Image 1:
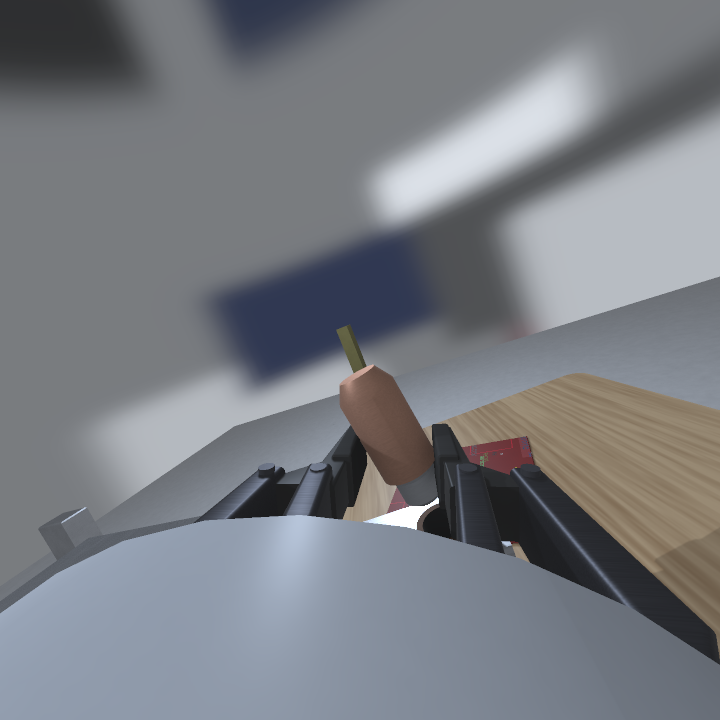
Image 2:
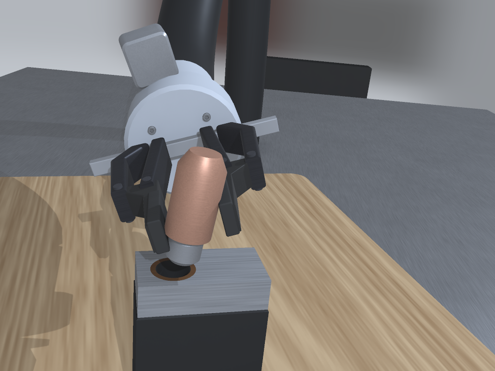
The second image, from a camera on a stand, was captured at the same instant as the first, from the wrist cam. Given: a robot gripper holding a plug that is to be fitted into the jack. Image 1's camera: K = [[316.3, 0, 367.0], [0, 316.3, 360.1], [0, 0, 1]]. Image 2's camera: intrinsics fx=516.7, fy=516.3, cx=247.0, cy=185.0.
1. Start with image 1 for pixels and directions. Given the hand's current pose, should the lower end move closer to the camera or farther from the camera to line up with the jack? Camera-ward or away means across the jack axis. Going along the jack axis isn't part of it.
closer

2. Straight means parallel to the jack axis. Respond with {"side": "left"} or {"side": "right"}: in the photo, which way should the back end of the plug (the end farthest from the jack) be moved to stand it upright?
{"side": "right"}

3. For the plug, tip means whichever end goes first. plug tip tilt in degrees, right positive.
8

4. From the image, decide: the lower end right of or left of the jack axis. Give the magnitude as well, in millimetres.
2.7 mm left

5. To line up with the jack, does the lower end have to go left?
no

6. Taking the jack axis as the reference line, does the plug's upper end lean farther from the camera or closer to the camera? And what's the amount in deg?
1 deg farther

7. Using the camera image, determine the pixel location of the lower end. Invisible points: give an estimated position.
x=426, y=495

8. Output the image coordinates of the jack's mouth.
x=444, y=521

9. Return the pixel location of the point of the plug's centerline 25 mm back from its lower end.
x=395, y=440

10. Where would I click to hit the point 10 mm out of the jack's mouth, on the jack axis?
x=435, y=498

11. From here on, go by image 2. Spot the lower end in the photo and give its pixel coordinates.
x=181, y=259

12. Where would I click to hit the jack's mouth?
x=173, y=268

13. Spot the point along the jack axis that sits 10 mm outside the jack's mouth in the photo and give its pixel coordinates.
x=174, y=250

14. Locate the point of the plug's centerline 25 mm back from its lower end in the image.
x=192, y=211

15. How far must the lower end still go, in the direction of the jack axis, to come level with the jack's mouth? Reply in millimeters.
8.3 mm

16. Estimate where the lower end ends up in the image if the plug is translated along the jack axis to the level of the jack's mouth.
x=181, y=274

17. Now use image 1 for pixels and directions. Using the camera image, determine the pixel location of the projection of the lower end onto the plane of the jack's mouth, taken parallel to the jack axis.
x=434, y=513

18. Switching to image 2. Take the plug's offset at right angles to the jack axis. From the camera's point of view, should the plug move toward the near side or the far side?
Toward the far side.

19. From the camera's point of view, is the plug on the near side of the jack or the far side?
The near side.
